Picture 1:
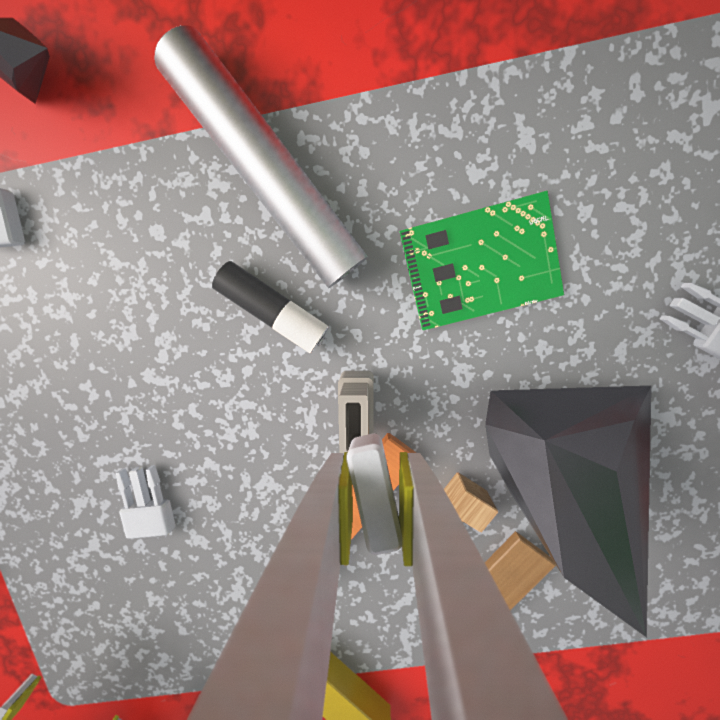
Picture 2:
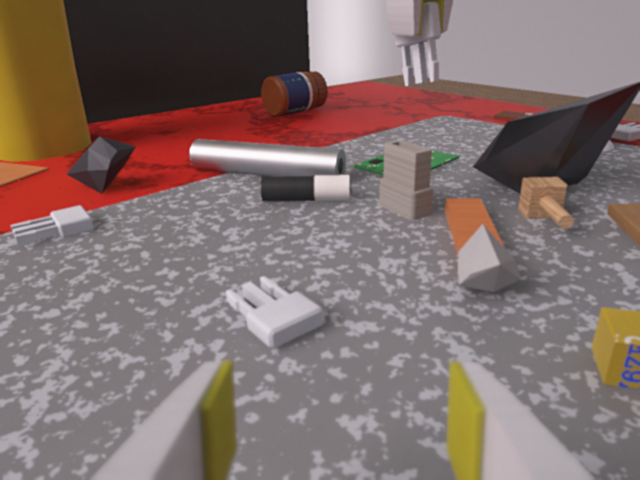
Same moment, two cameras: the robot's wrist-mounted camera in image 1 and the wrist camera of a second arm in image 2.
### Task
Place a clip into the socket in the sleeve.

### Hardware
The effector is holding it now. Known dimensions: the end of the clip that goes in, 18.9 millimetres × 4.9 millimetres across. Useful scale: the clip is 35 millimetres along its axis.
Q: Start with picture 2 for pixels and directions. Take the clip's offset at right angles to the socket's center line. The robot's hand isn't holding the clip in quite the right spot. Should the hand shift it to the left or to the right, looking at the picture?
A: It should shift it to the left.
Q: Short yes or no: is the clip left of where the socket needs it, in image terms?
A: No
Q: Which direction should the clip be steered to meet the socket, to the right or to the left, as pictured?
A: It should be steered to the left.
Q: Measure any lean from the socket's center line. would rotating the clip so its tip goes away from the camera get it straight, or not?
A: yes
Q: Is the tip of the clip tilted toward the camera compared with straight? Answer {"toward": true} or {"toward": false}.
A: {"toward": true}
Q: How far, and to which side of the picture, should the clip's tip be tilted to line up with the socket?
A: 8° to the left
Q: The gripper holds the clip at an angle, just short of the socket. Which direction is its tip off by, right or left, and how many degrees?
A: Right, 8 degrees
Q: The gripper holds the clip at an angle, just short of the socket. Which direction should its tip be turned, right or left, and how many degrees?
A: Left, 8 degrees
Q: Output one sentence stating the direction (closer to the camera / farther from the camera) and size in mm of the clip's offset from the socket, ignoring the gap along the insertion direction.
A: The clip is 6 mm farther from the camera.
